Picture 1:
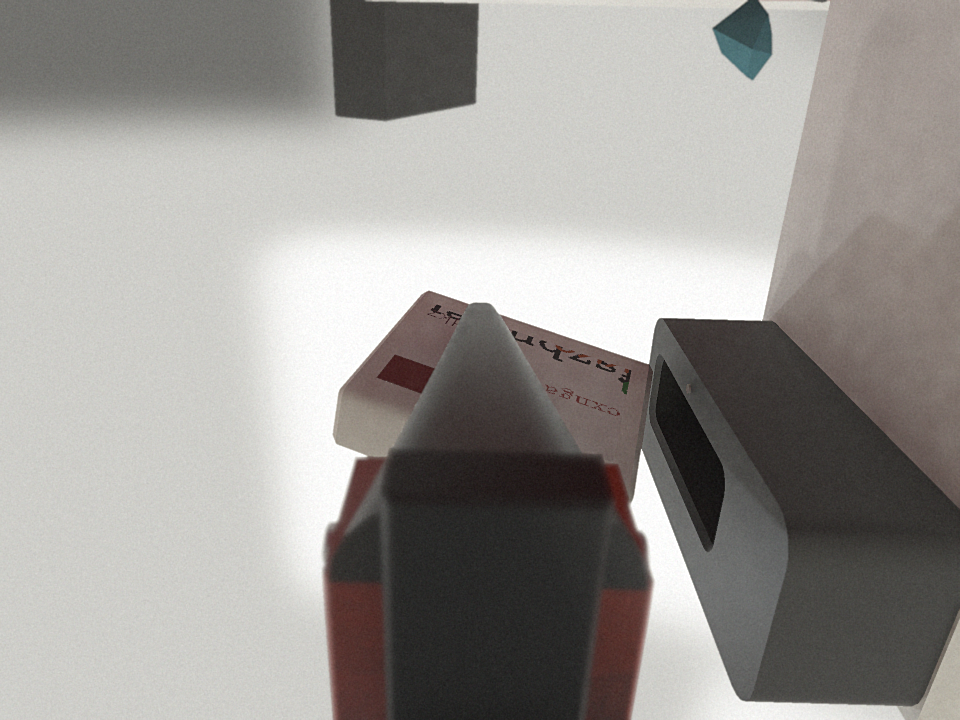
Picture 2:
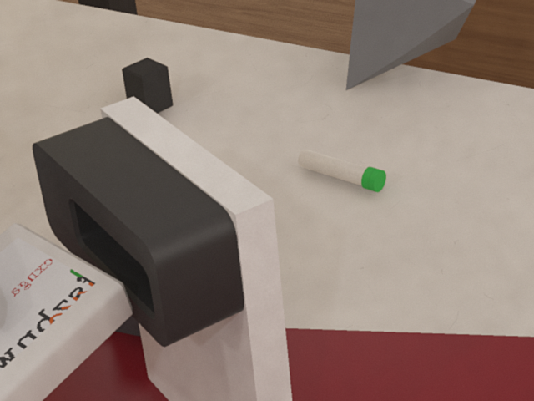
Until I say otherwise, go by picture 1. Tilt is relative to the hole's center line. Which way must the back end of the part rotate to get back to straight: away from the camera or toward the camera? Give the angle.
Toward the camera, 6°
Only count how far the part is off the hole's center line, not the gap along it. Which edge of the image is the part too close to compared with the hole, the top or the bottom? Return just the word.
bottom
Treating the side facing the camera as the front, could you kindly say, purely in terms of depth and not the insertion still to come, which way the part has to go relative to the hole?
Toward the back
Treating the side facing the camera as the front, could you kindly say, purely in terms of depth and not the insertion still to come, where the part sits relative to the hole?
In front of it
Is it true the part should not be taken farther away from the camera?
No
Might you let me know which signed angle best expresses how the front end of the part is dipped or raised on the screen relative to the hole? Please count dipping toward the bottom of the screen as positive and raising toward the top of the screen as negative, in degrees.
+18°
